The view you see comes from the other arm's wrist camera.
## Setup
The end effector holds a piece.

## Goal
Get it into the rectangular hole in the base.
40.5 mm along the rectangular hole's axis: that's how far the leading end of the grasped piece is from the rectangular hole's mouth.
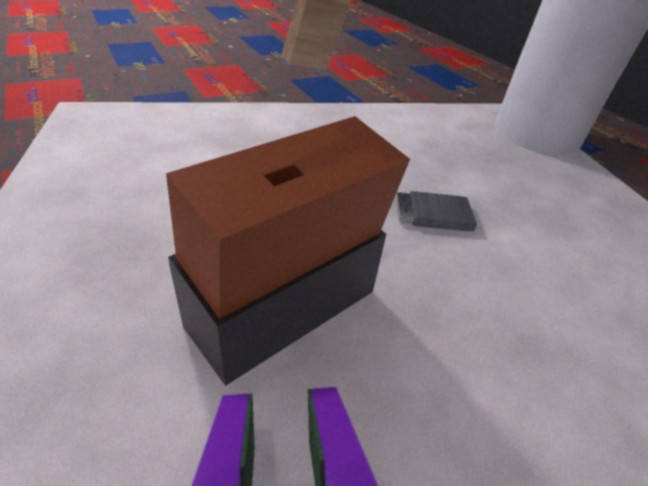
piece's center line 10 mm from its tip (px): (316, 22)

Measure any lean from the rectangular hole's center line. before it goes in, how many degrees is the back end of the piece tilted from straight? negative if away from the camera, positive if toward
-6°

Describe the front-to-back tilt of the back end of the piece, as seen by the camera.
Leaning away from the camera

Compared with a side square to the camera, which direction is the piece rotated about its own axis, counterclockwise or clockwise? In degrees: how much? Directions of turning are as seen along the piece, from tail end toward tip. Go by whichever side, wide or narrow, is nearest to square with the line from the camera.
31° counterclockwise

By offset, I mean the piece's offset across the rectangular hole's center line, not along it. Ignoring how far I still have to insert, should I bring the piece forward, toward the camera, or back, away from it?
I should bring it back.

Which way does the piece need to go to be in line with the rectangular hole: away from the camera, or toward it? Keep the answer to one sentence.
It needs to go away from the camera.
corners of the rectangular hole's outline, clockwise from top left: (263, 174), (294, 163), (304, 174), (274, 185)
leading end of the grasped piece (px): (304, 62)

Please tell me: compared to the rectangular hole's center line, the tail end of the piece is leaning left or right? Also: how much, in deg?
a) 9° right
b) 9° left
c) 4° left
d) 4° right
a
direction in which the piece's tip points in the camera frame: [-0.33, 0.70, 0.63]
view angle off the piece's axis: 72°
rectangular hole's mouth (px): (284, 174)

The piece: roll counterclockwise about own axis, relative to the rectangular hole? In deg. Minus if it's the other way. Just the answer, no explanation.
-14
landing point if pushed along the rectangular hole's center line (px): (286, 181)
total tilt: 10°
